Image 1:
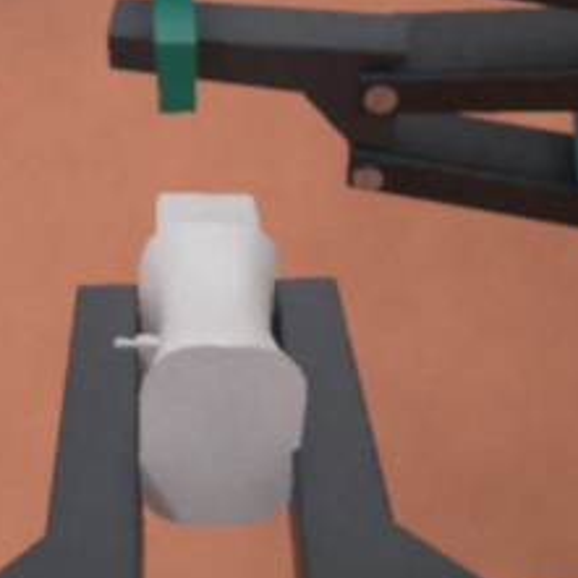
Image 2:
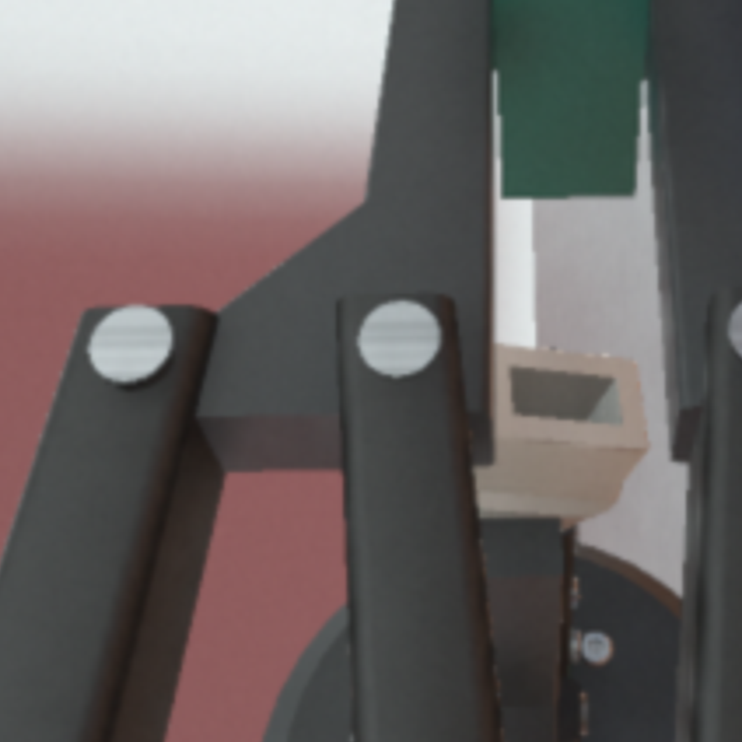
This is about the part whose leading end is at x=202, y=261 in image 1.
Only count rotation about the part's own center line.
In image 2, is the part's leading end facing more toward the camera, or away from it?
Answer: Toward
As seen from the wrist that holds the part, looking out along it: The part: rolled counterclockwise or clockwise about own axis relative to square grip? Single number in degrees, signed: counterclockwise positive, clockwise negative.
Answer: -4.0
